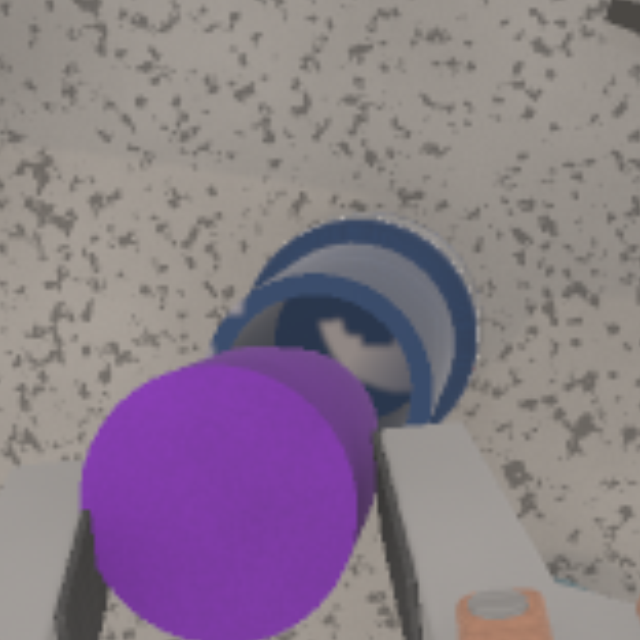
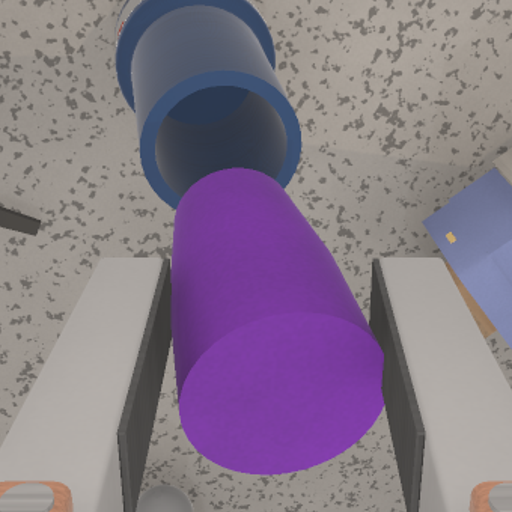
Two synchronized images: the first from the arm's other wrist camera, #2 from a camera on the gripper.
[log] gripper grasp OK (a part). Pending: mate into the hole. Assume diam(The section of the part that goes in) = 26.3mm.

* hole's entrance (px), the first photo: (316, 388)
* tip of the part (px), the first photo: (295, 430)
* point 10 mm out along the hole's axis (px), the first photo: (305, 401)
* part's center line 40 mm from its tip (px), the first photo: (227, 495)
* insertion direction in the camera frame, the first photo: [0.18, -0.09, 0.98]
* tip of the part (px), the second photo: (233, 221)
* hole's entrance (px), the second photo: (221, 149)
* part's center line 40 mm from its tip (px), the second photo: (278, 372)
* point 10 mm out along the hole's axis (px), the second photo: (228, 170)
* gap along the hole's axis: 30.3 mm
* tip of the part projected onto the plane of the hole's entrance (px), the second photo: (213, 149)
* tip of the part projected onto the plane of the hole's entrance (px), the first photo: (328, 388)
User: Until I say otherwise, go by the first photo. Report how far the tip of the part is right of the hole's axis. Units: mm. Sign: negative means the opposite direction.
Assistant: 1.7
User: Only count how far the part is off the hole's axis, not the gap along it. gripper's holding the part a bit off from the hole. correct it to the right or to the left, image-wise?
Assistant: to the left
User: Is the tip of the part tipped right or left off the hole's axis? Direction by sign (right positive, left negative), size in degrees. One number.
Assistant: 1
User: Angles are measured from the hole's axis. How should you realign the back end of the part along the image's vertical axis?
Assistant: Tilt it down
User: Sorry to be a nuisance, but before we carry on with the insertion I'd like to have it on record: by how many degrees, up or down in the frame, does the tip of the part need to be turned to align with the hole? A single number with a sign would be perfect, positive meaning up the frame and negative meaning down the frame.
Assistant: +2°
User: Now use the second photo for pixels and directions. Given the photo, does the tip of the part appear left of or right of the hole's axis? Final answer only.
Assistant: left
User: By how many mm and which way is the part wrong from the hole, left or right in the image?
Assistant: 1.6 mm left
